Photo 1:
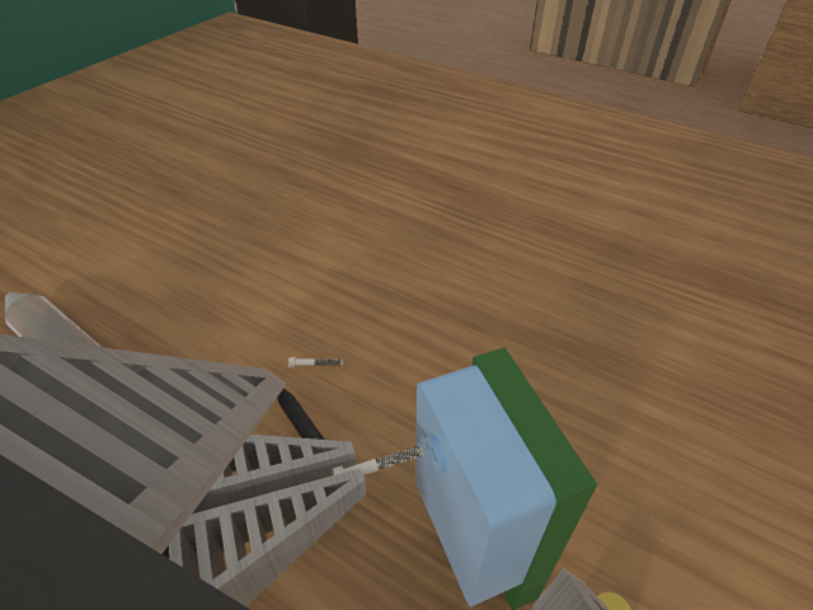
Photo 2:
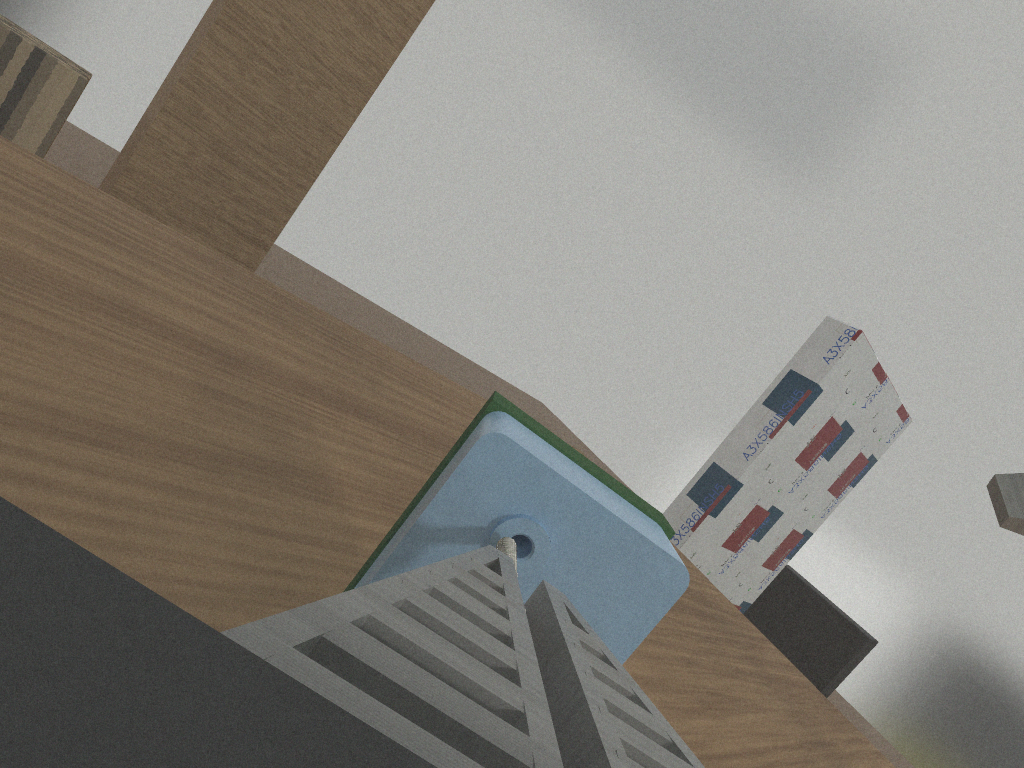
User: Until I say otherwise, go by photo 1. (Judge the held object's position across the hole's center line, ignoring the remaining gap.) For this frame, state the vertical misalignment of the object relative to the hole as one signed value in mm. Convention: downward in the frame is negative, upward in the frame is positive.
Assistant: +2.8 mm
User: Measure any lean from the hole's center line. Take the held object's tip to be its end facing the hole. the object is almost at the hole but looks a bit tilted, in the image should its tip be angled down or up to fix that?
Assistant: its tip should be angled up.
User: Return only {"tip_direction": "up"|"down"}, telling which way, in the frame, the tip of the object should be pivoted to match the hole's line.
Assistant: {"tip_direction": "up"}
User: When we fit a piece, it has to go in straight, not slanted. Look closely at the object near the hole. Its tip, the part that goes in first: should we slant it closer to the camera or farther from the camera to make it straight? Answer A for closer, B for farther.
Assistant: A
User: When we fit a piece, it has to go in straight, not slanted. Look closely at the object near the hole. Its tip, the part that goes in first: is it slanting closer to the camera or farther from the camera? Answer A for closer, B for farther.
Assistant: B
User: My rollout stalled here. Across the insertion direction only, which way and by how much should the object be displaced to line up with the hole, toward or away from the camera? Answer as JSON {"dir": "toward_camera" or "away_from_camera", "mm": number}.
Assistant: {"dir": "toward_camera", "mm": 1.6}
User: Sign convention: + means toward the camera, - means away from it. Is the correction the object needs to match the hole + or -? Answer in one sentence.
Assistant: The correction is +.
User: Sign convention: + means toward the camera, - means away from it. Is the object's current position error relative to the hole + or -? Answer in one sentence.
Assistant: The error is -.
